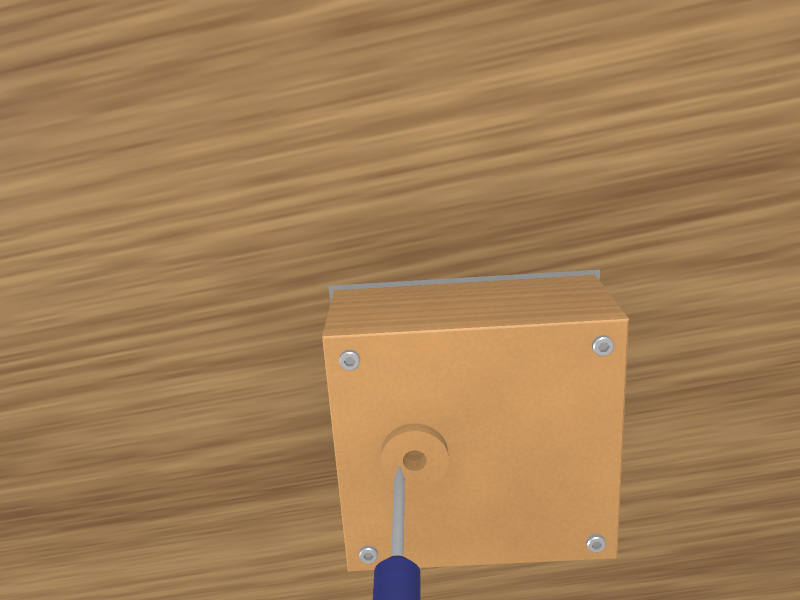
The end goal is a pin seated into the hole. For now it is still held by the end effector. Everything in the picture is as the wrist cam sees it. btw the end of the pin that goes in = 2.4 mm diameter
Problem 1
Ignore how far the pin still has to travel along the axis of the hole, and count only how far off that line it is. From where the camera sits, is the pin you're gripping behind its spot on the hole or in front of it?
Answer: Behind
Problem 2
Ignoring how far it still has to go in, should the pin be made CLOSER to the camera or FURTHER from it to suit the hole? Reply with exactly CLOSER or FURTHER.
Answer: CLOSER
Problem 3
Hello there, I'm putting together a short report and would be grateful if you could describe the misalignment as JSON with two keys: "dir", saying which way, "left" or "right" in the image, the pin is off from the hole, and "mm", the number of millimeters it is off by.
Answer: {"dir": "left", "mm": 3}
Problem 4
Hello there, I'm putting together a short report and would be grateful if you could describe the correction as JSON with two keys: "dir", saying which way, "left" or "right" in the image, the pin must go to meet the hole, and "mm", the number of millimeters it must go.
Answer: {"dir": "right", "mm": 3}
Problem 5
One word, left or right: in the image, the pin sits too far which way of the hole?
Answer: left
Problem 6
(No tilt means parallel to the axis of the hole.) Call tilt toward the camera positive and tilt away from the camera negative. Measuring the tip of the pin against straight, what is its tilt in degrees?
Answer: +13°
